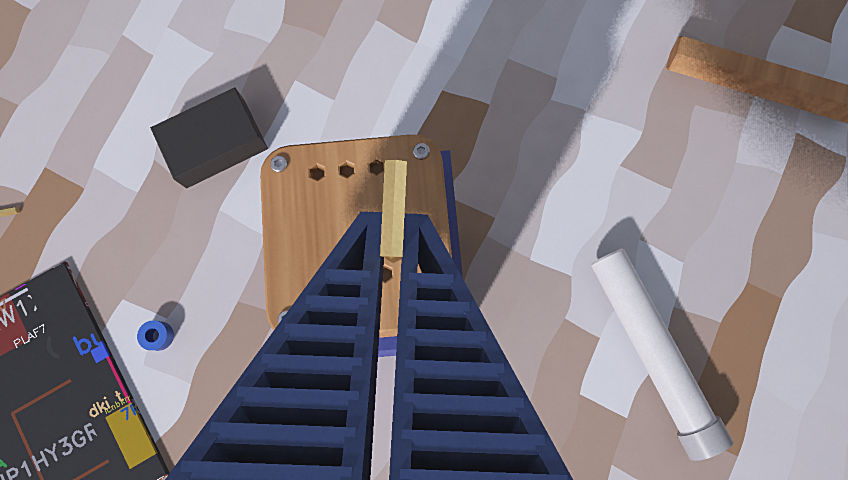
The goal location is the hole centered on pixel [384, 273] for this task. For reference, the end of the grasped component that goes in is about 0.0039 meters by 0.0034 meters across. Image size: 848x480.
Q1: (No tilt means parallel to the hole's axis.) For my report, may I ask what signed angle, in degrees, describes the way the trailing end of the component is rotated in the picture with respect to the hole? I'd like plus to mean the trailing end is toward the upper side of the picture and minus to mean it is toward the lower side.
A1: -6.9°
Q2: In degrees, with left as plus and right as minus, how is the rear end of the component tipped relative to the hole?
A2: -3.2°
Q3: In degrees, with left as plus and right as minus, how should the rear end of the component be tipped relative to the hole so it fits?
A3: +3.2°
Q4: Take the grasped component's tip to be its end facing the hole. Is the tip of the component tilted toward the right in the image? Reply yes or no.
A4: no
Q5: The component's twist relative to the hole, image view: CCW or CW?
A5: CW
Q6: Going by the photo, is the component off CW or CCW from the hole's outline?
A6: It's off 7.5° CW.
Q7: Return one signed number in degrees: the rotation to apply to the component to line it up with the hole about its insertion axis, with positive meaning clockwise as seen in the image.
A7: -7.5
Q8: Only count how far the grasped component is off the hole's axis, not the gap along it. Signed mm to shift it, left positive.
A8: 4.3 mm
